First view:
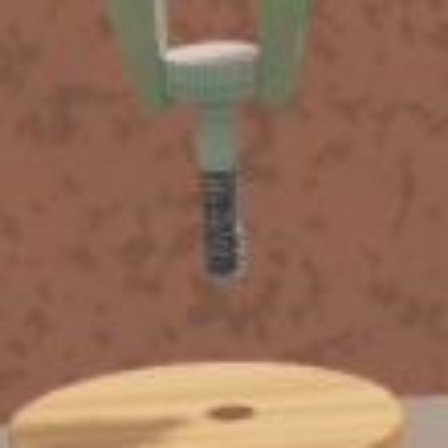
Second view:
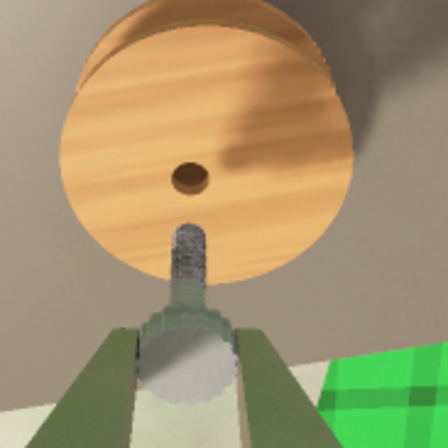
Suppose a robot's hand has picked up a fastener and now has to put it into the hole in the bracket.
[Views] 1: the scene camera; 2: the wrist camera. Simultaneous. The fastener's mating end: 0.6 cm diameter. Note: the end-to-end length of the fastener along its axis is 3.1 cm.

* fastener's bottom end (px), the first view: (223, 273)
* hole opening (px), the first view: (230, 413)
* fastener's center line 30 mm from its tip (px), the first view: (213, 63)
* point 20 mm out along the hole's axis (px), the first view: (224, 279)
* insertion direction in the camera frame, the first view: [0.06, 0.90, 0.43]
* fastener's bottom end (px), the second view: (189, 236)
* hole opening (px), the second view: (190, 179)
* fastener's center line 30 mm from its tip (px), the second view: (187, 359)
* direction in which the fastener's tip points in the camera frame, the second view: [-0.04, -0.46, 0.88]
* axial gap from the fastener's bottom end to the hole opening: 21.1 mm
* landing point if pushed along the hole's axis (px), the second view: (190, 175)
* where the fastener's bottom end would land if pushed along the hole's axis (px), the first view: (229, 415)
